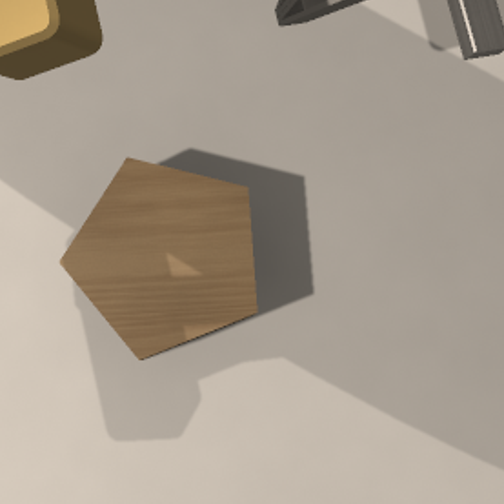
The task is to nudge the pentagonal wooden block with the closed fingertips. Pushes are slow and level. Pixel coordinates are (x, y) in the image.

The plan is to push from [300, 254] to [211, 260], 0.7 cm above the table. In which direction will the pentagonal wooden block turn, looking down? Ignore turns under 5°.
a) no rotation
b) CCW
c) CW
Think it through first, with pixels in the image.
In the image, it goes mostly left.
The center of mass is at [167, 259].
The push's line passes through the center of mass.
Pushing left, through the center of mass, slides it with almost no turn.
Answer: a
